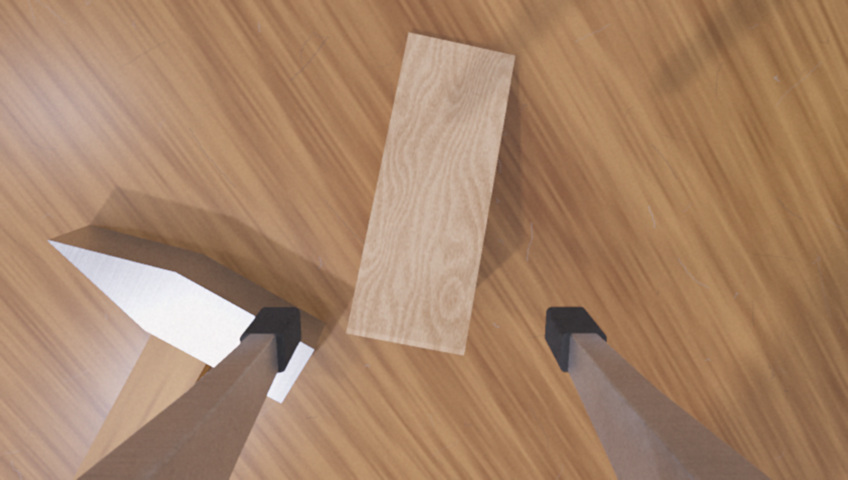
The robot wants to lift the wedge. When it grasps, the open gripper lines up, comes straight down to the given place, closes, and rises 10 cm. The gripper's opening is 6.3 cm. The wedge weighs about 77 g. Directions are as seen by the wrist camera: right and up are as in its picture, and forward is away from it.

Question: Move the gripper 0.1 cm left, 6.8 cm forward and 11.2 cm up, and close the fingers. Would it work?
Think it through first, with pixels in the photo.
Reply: Open fingertips: (338, 2) and (503, 2)
Their height above the table: 1.0 cm
Way in: clear.
Between the pads: nothing. They close 2.3 cm to the side of it.
Answer: No.

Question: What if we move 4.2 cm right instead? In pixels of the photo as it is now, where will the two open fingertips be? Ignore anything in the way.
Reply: (462, 324) and (705, 324)

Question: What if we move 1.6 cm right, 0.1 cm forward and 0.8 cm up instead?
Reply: (363, 295) and (605, 294)

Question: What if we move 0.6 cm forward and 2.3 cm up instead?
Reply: (306, 237) and (539, 236)

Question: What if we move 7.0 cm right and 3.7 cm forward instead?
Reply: (540, 307) and (734, 307)

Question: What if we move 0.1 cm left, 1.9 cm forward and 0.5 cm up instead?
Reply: (311, 296) and (526, 296)

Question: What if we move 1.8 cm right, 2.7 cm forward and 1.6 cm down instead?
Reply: (378, 362) and (583, 361)

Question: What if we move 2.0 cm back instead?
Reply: (281, 338) and (564, 337)
